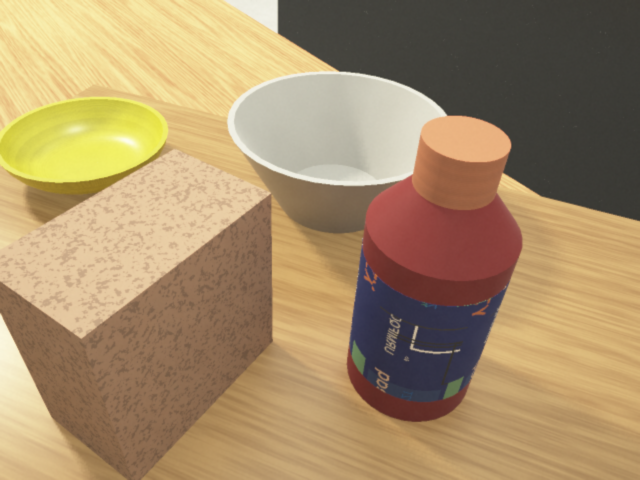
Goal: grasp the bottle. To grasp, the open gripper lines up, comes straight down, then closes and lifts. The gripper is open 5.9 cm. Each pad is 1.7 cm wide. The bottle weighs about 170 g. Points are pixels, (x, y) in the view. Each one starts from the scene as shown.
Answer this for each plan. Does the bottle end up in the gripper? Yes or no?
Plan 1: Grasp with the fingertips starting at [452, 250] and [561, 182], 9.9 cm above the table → No
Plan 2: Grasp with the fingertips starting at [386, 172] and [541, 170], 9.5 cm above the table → No
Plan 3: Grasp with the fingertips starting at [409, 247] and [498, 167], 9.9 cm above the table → Yes
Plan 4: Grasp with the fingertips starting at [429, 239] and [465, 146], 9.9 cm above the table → Yes
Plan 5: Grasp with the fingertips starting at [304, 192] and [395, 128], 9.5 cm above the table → No
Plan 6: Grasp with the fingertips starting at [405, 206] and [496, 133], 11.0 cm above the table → Yes
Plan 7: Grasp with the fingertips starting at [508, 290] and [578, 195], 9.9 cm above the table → No
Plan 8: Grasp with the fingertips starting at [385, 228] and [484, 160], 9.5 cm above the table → Yes
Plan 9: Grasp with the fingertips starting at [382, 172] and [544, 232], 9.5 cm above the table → Yes
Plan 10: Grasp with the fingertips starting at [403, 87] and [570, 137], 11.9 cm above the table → No
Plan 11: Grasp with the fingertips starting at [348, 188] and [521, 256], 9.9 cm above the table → No
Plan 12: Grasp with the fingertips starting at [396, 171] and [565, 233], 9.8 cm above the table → Yes
